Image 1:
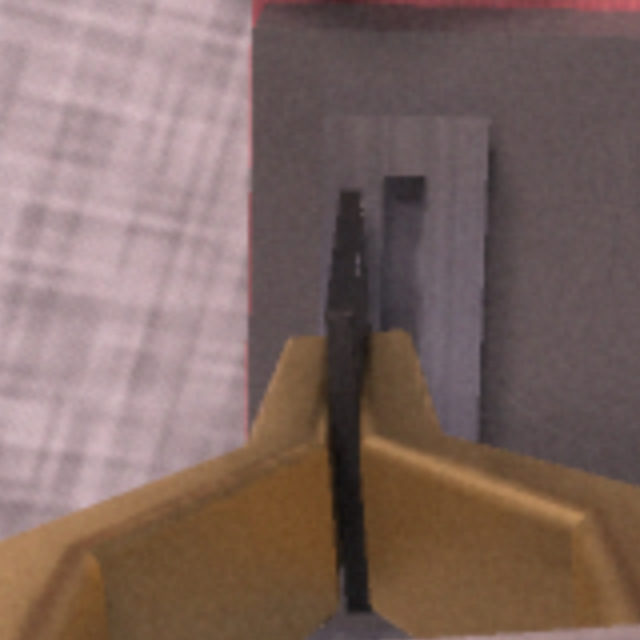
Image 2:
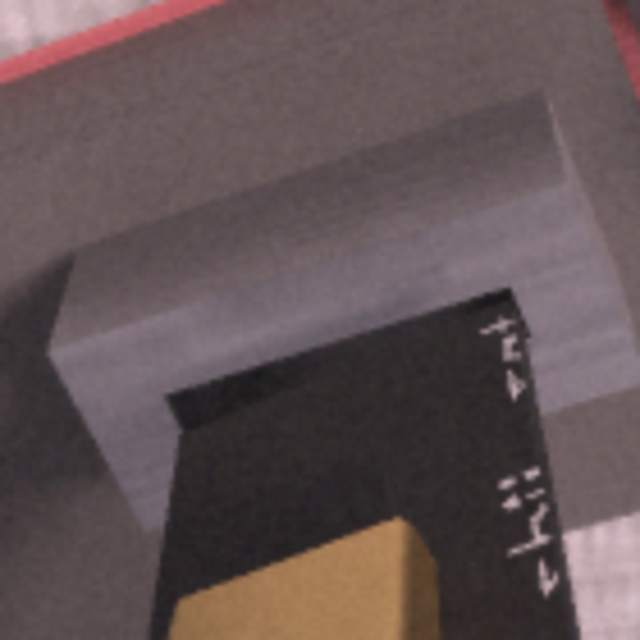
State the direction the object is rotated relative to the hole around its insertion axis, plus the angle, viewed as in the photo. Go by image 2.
counterclockwise, 5°
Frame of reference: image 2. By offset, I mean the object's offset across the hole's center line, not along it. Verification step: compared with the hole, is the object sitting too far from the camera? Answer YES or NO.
NO
